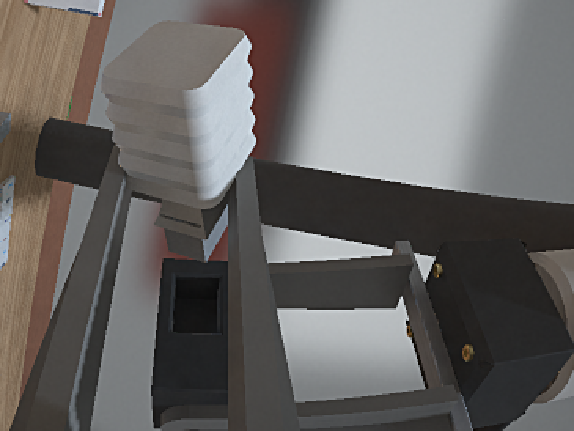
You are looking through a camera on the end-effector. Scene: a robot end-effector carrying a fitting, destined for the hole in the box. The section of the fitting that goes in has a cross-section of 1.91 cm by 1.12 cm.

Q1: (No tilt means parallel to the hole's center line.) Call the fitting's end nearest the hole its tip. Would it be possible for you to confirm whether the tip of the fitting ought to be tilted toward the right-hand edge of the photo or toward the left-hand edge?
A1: It ought to be tilted toward the left-hand edge.
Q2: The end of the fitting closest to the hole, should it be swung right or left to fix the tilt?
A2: It should be swung left.
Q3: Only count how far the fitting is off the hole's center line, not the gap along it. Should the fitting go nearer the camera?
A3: Yes
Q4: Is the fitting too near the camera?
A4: No
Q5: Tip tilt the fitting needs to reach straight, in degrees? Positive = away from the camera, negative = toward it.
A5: -4°
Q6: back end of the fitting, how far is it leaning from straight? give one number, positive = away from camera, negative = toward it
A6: -4°
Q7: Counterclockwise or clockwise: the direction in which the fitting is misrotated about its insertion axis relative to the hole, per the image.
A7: clockwise
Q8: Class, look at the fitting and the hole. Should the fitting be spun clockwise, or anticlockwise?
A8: anticlockwise
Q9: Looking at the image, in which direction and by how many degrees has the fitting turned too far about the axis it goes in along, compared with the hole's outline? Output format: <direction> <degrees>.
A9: clockwise 24
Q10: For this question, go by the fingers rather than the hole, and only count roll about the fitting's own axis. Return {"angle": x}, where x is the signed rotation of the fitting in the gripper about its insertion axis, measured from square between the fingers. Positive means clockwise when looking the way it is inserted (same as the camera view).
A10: {"angle": 23}
